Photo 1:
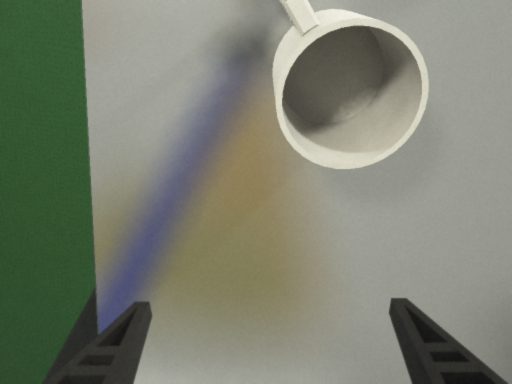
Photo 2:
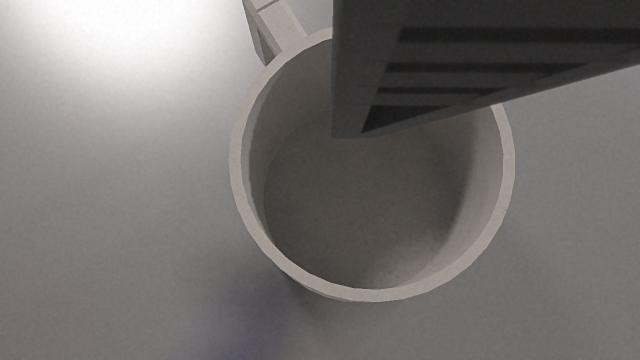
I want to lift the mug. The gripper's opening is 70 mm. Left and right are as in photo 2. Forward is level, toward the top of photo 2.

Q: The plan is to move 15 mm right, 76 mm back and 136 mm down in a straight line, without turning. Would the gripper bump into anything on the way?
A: No
